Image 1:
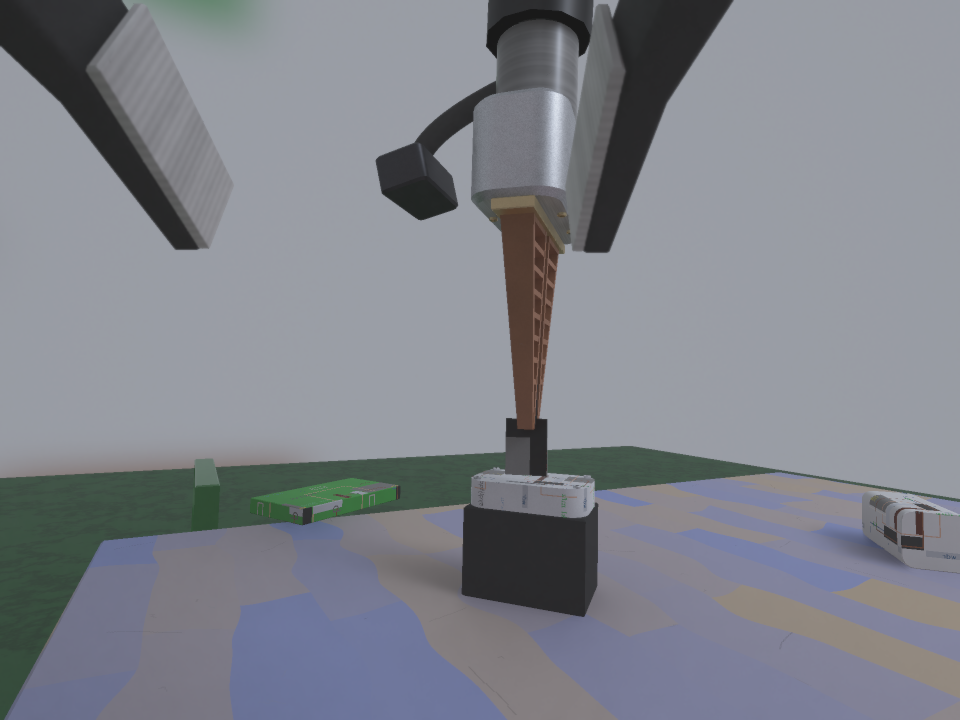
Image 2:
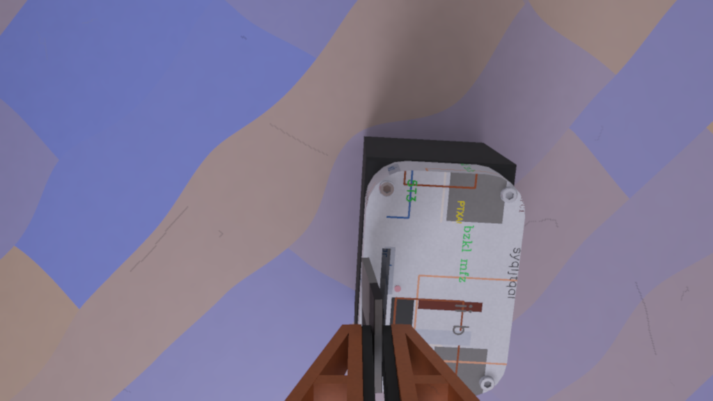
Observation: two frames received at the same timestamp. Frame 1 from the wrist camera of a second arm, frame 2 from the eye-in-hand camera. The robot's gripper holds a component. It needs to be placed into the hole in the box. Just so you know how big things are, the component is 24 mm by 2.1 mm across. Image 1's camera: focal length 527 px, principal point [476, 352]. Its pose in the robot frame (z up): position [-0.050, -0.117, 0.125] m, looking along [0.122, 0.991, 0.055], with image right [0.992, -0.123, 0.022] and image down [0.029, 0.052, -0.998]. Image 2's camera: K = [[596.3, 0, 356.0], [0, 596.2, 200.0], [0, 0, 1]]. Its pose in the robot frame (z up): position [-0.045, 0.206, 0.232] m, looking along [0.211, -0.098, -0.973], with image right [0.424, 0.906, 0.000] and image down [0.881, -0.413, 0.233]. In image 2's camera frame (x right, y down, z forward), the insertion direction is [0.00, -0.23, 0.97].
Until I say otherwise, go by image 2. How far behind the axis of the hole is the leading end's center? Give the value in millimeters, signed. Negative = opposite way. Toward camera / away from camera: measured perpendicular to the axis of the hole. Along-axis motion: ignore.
0.3

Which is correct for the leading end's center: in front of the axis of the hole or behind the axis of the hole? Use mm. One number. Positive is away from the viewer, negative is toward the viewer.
0.3

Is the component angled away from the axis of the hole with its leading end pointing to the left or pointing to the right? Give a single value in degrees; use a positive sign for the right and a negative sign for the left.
-5

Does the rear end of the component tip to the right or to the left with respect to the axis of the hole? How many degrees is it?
right, 5°

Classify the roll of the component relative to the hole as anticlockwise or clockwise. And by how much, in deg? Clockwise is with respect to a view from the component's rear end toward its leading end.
anticlockwise, 3°

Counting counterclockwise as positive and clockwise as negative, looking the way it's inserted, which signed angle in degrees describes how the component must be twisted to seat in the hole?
-3°

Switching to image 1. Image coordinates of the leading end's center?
[526, 475]

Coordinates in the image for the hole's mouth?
[526, 482]

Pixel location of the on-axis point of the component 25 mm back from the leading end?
[526, 430]

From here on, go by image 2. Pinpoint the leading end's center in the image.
[365, 297]

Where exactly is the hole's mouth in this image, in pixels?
[383, 287]

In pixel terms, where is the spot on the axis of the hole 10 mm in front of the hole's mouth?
[385, 301]

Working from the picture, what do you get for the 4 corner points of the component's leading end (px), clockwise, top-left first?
[361, 257], [369, 257], [368, 336], [361, 336]

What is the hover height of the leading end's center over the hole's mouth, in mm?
5.3 mm

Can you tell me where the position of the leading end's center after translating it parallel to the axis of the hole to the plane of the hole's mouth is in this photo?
[364, 290]

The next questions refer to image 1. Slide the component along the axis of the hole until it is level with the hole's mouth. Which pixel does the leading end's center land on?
[525, 484]
